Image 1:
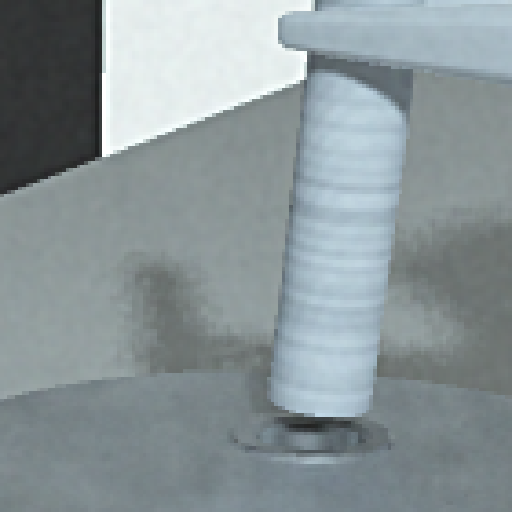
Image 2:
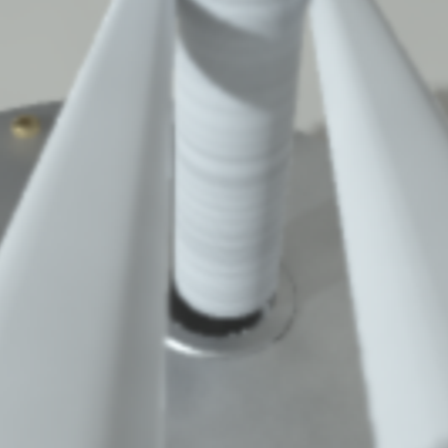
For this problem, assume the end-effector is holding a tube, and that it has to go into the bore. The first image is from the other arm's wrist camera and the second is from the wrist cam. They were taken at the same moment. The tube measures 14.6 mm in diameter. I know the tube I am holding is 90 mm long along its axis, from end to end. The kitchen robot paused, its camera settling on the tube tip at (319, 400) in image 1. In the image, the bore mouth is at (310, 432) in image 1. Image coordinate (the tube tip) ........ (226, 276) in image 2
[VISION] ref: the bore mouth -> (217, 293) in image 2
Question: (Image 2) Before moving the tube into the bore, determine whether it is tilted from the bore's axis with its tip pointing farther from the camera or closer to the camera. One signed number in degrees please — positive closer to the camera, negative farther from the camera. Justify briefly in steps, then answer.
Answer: Tip at (226, 276)
30 mm back along its center line: (234, 129)
If it were straight, that would be at (233, 114)
The difference has a component of 13.5 px closer to the camera
At about 5.03 px/mm, that's 13.5 / 5.03 = 2.7 mm
Its tail end leans asin(2.7 / 30) = 5° that way, so its tip points farther from the camera
Answer: -5
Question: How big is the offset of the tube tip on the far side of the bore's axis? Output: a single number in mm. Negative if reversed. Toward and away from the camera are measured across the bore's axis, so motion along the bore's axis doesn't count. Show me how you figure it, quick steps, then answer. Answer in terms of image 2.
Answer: Image 2: tip at (226, 276), bore at (217, 293)
Image 1: tip at (319, 400), bore at (310, 432)
Let g be the gap along the axis, d the offset away from image 2's camera, and s the offset to the right in image 2
s ≈ 1.2 mm
In image 2 it looks 2.6 mm out along the axis: 0.66 g + 0.75 d = 2.6
In image 1 it looks 4.5 mm out along the axis: 0.96 g + 0.15 d + 0.24 s = 4.5
Solving: g = 4.5 mm, d = -0.5 mm
Answer: -0.5
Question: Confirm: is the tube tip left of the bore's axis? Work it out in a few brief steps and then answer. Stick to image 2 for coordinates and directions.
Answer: Tip at (226, 276), bore at (217, 293)
Gap along the axis ≈ 4.5 mm
Pushed straight in, it lands at (225, 296)
Its miss has a component of 8.2 px right
Scale that way ≈ 6.86 px/mm
Offset = 8.2 / 6.86 = 1.2 mm
Answer: No
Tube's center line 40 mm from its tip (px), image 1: (354, 117)
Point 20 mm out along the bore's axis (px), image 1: (316, 293)
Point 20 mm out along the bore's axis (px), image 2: (221, 195)
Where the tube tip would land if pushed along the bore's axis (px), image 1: (317, 430)
